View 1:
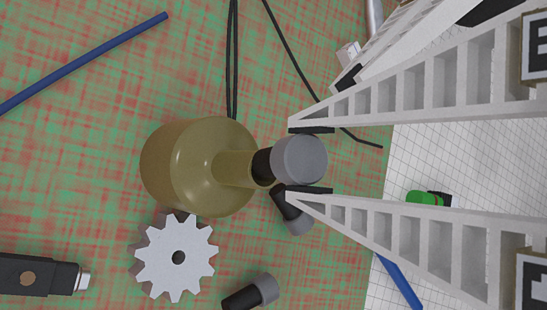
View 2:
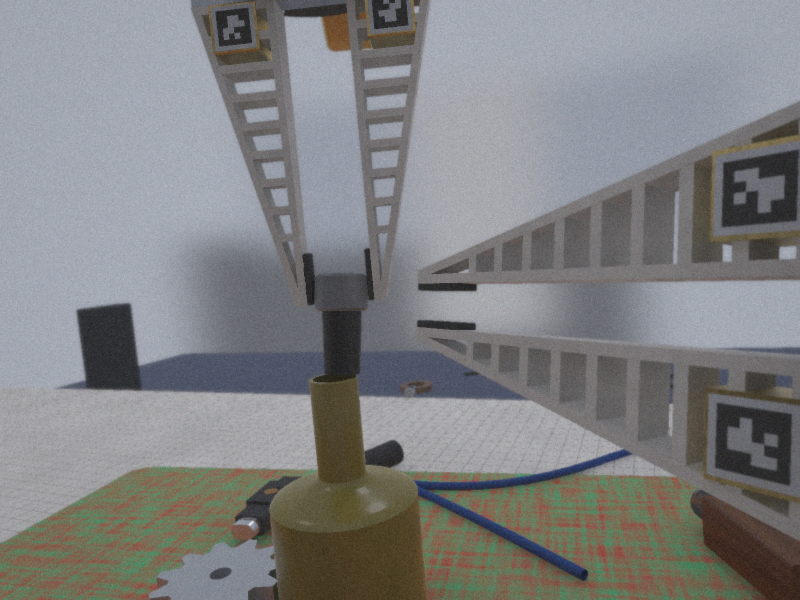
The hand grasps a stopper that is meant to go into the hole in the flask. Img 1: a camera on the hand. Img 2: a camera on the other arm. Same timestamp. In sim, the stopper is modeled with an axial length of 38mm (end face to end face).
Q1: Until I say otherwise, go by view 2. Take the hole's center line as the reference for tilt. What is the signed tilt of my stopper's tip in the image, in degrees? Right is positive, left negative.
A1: -5°

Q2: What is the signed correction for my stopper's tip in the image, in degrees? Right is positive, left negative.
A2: 5°

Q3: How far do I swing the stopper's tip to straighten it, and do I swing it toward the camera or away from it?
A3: 6°, away from the camera

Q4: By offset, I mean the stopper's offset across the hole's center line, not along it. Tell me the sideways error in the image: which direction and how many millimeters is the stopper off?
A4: Right, 3.6 mm
